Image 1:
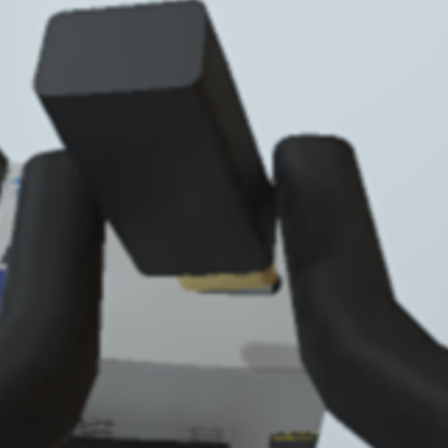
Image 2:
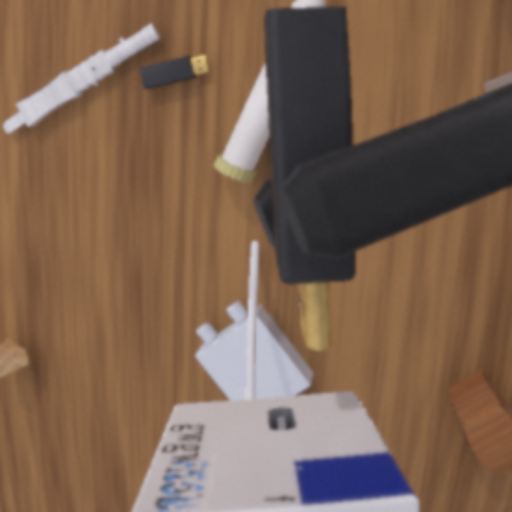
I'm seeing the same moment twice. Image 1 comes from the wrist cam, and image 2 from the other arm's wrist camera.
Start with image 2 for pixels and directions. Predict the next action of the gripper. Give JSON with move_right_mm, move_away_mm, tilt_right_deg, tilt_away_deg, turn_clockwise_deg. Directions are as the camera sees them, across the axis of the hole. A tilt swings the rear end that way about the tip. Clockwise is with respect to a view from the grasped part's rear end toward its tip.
{"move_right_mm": -4.0, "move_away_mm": 0.2, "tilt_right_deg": -2, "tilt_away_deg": 12, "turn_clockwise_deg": 0}
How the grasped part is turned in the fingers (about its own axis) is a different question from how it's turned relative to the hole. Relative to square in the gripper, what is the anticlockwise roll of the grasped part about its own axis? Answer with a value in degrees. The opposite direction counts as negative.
-7
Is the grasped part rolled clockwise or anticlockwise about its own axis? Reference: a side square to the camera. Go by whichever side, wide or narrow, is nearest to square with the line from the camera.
anticlockwise
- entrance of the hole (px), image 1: (235, 281)
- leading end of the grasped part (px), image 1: (228, 277)
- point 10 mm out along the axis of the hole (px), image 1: (235, 228)
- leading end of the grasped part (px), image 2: (315, 335)
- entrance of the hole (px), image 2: (281, 418)
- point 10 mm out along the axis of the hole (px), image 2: (274, 322)
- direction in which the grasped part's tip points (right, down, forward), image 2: [0.06, 0.95, 0.31]
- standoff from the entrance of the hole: 8 mm
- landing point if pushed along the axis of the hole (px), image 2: (320, 416)
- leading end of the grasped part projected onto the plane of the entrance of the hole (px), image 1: (228, 319)
